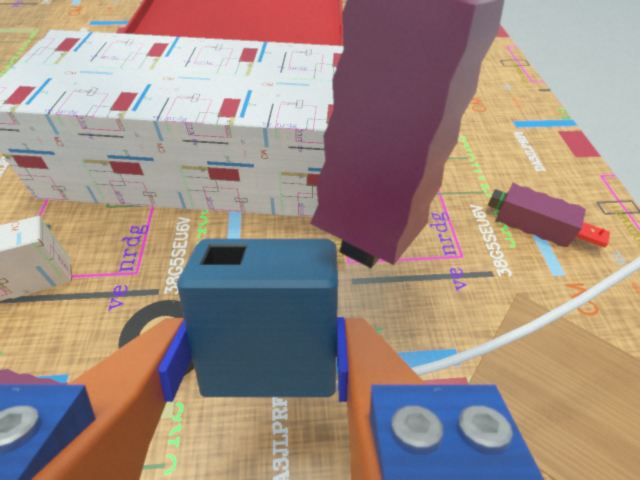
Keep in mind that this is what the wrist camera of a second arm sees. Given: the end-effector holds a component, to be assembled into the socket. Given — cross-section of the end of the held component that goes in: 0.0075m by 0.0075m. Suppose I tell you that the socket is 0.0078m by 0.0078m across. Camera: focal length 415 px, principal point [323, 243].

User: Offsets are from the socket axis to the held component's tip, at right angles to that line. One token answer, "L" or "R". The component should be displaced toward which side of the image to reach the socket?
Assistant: L

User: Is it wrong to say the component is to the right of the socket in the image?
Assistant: No

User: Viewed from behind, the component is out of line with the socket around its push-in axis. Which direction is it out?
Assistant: Clockwise

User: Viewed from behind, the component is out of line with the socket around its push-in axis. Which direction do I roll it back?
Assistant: Counterclockwise

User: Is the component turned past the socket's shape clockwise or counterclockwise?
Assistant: clockwise

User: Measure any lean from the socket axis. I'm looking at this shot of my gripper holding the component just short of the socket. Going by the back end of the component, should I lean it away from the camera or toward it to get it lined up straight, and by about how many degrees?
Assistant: Away from the camera, 9.5°

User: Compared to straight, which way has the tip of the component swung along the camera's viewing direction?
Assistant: Away from the camera

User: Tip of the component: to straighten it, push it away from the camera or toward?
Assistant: Toward

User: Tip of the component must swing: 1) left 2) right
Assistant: 2

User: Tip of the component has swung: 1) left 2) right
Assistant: 1

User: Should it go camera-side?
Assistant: No.
